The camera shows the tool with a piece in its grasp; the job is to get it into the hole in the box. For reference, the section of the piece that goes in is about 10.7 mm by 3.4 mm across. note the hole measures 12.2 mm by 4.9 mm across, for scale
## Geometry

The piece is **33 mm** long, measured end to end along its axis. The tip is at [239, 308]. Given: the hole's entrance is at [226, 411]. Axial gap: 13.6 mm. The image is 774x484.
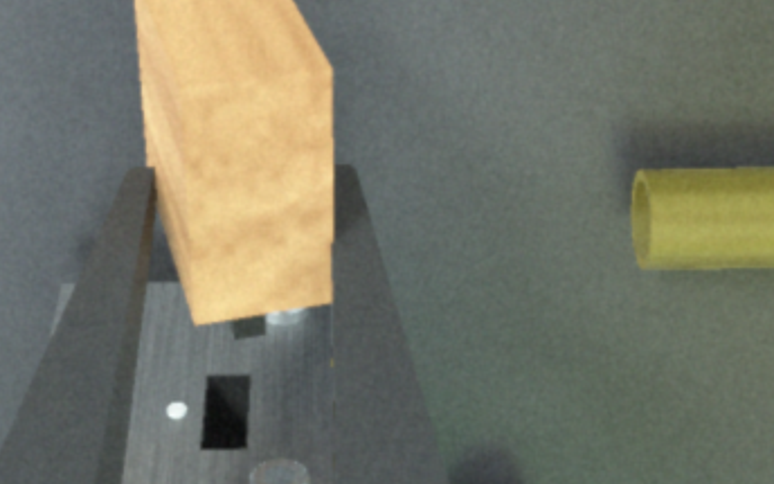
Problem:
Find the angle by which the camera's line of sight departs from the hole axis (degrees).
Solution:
50
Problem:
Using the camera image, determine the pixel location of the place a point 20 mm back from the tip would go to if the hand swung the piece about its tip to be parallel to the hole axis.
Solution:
[231, 139]
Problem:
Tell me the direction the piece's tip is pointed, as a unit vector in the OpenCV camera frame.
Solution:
[0.02, 0.86, 0.51]
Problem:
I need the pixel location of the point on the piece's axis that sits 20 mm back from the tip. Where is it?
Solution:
[231, 139]
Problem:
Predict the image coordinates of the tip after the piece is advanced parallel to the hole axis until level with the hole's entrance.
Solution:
[243, 411]
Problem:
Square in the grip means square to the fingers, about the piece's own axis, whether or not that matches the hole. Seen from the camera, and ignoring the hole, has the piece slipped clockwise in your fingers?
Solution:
No
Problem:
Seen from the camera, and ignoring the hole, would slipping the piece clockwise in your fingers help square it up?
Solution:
Yes
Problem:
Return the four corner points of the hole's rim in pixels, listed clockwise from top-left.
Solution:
[206, 374], [251, 374], [247, 449], [200, 449]
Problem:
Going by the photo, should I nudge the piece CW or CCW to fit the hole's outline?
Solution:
Nudge it 14° CW.
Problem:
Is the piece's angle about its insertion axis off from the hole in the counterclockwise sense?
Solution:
Yes.
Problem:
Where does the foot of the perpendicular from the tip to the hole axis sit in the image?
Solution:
[220, 308]
